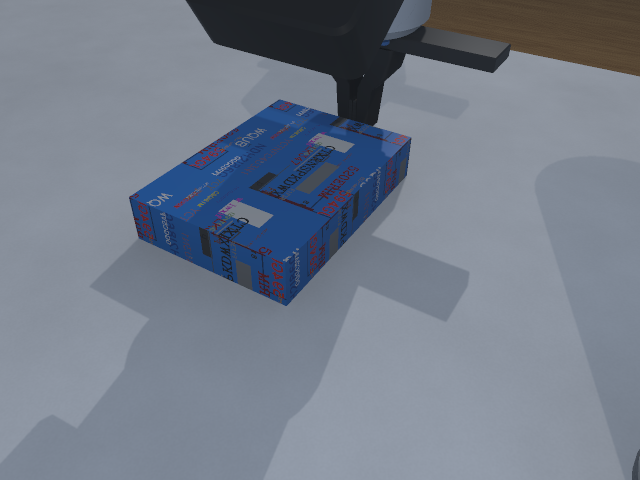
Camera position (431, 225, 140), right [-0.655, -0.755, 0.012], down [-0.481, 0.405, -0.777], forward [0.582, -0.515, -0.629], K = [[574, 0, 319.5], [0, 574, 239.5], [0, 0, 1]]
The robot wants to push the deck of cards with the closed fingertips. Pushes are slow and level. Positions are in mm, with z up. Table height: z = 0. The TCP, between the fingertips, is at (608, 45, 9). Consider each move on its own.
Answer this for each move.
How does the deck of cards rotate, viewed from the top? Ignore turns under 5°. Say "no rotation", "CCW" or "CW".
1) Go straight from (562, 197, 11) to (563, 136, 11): CCW
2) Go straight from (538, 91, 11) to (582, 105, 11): no rotation
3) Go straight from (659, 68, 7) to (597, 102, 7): CW
